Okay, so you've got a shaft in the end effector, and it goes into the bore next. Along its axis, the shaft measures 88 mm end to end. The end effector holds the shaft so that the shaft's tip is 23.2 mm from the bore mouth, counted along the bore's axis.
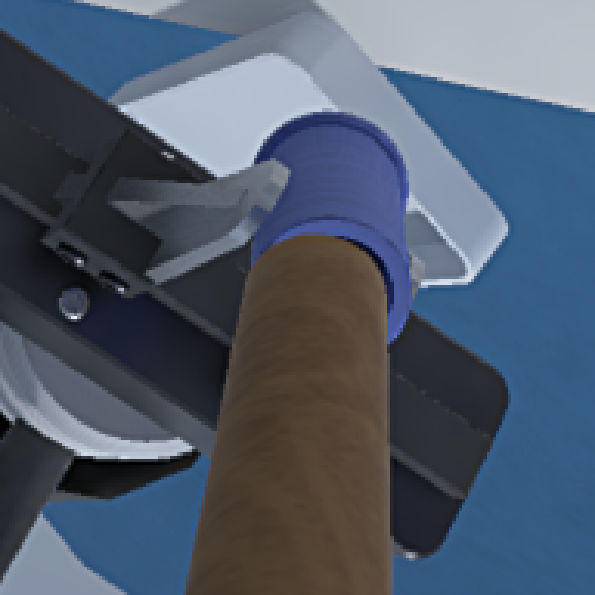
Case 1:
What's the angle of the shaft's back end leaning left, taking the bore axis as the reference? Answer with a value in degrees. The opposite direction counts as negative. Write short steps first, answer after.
Tip at (315, 292)
50 mm back along its center line: (290, 574)
If it were straight, that would be at (314, 580)
The difference has a component of 23.4 px left
At about 13.0 px/mm, that's 23.4 / 13.0 = 1.8 mm
Its back end leans asin(1.8 / 50) = 2° that way, so its tip points right
So: 2
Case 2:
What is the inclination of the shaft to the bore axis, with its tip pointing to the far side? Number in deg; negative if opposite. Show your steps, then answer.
If it were straight, the shaft would be seen about 26° from end-on
It's seen about 25° from end-on
Its back end leans 26 - 25 = 1° to the near side, so its tip points to the far side
So: 1
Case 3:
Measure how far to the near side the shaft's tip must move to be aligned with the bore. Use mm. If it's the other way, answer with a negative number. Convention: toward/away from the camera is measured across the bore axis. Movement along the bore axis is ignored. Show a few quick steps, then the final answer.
Tip at (315, 292), bore at (330, 293)
Gap along the axis ≈ 23.2 mm
Pushed straight in, it lands at (316, 209)
Its miss has a component of 84.1 px to the near side
Scale that way ≈ 7.41 px/mm
Offset = 84.1 / 7.41 = 11.3 mm
So: -11.3
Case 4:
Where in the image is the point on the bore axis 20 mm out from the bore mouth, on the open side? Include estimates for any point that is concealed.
(331, 372)
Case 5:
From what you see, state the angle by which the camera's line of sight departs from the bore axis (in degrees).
26°
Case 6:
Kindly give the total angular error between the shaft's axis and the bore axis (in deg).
2°
